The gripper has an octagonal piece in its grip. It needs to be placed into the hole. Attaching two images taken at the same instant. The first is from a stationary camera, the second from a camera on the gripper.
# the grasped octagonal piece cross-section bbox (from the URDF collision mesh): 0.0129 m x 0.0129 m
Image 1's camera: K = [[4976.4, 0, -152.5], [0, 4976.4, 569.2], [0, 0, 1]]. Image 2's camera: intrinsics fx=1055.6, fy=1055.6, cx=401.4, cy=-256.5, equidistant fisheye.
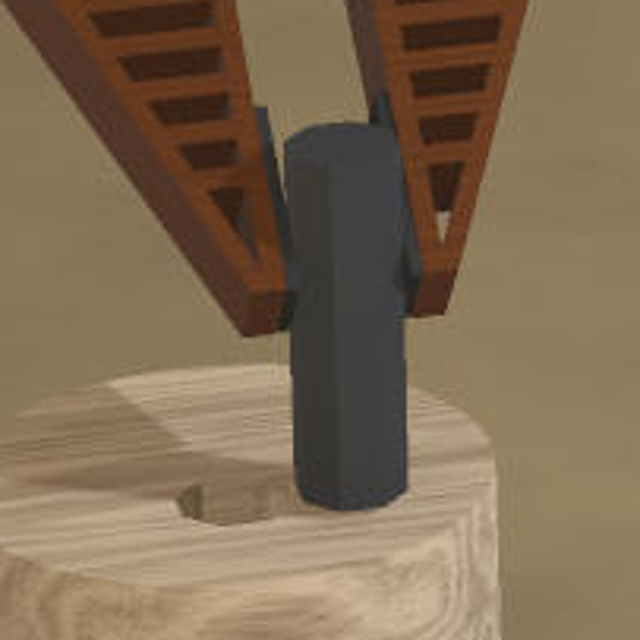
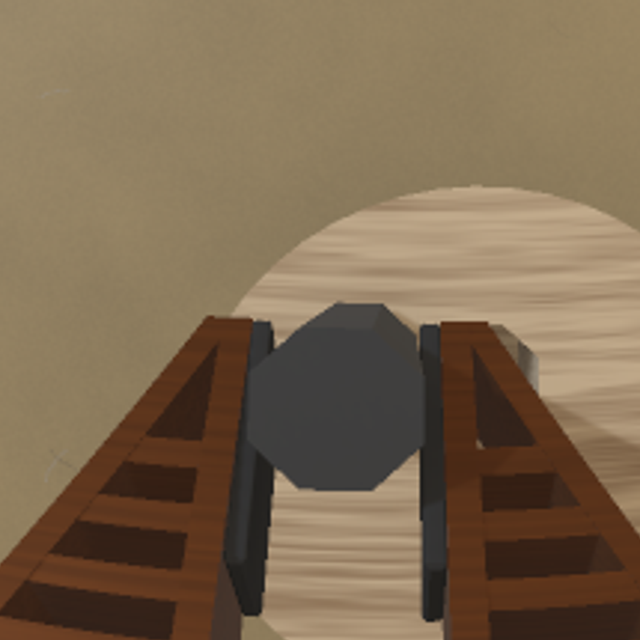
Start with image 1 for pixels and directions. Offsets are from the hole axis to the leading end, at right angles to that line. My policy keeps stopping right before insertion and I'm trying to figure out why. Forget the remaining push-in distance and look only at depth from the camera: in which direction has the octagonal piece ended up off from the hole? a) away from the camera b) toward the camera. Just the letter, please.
b
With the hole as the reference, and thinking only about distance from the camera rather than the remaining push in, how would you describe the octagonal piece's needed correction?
Further from the camera
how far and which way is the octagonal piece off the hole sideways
14.0 mm right
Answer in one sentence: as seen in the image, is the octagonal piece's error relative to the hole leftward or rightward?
Its error is rightward.
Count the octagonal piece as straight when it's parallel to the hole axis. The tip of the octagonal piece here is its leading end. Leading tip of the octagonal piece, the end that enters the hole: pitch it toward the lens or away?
Toward the lens
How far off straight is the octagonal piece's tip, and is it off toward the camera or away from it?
2°, away from the camera
